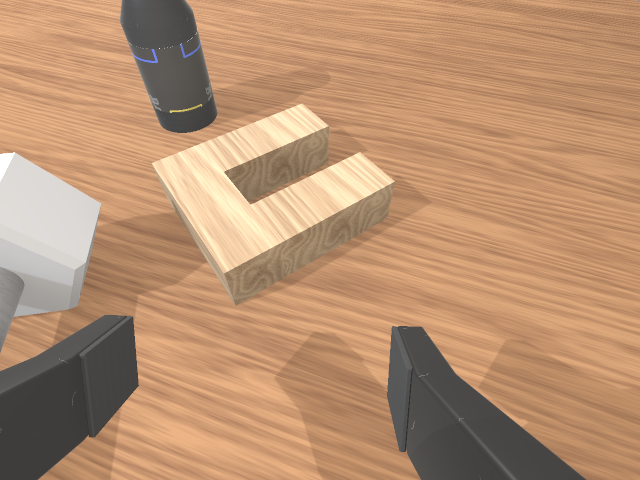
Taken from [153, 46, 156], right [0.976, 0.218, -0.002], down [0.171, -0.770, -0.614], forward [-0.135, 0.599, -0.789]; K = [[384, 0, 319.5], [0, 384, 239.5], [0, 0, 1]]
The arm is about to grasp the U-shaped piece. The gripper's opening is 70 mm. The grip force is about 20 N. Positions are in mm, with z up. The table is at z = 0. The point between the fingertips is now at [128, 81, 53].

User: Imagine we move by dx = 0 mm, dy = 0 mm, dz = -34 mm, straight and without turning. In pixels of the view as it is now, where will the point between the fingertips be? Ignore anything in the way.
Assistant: [273, 393]

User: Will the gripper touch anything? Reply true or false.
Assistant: false

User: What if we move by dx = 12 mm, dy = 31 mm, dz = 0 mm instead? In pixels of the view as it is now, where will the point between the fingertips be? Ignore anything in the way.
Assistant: [326, 270]

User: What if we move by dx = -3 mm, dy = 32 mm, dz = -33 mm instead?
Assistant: [289, 309]

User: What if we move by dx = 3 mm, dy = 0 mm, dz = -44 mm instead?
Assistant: [284, 403]

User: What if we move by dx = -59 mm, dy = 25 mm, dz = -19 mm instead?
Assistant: [137, 279]

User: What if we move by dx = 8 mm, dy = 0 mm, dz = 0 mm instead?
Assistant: [289, 362]

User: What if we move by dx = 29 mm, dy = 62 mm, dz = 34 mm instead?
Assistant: [407, 132]
